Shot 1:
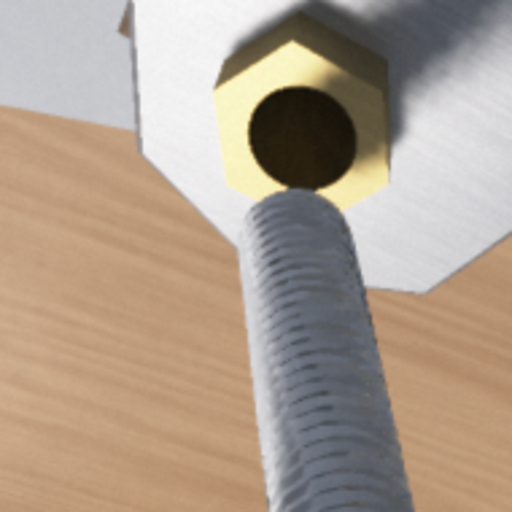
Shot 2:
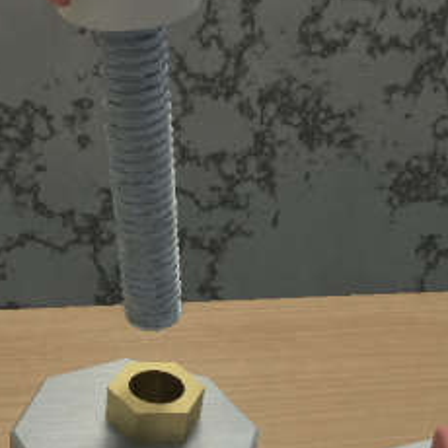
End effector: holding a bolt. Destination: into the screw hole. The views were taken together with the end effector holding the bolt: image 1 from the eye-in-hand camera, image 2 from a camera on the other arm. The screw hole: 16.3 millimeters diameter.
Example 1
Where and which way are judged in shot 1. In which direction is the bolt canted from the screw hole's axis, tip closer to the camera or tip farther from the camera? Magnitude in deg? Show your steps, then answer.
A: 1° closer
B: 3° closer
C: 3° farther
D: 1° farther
Tip at [295, 239]
50 mm back along its center line: [332, 457]
If it were straight, that would be at [249, 462]
The difference has a component of 19.1 px closer to the camera
At about 7.01 px/mm, that's 19.1 / 7.01 = 2.7 mm
Its back end leans asin(2.7 / 50) = 3° that way, so its tip points farther from the camera
Final answer: C
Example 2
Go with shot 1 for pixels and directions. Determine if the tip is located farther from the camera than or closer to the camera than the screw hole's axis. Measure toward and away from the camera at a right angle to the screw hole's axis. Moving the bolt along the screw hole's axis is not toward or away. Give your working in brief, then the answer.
Shot 1: tip at [295, 239], screw hole at [302, 139]
Shot 2: tip at [153, 314], screw hole at [156, 386]
Let g be the gap along the axis, d the offset away from shot 1's camera, and s the offset to the right in shot 1
s ≈ 1.9 mm
In shot 1 it looks 12.9 mm out along the axis: 0.44 g + 0.9 d - 0.01 s = 12.9
In shot 2 it looks 19.5 mm out along the axis: 0.81 g + 0.54 d - 0.24 s = 19.5
Solving: g = 22.4 mm, d = 3.4 mm
Final answer: Farther
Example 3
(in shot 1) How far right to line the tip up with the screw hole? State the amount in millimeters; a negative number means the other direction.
-1.9
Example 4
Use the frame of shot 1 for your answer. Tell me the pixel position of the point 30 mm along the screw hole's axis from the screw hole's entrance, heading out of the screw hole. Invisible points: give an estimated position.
[280, 241]
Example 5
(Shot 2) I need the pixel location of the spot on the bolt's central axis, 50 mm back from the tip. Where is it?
[140, 148]
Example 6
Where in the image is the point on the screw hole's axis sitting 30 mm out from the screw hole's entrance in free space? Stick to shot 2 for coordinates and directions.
[166, 296]
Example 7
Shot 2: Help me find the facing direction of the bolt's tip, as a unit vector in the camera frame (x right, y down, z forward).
[0.05, 0.71, 0.70]
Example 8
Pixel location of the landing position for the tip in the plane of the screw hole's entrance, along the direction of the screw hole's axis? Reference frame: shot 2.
[146, 380]
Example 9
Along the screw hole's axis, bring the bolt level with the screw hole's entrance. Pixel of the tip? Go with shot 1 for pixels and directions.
[310, 164]
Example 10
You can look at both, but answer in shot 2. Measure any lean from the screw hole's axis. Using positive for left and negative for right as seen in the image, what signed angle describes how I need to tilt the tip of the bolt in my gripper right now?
8°
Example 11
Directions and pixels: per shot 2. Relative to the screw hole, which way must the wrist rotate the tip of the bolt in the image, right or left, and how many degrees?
Left, 8 degrees
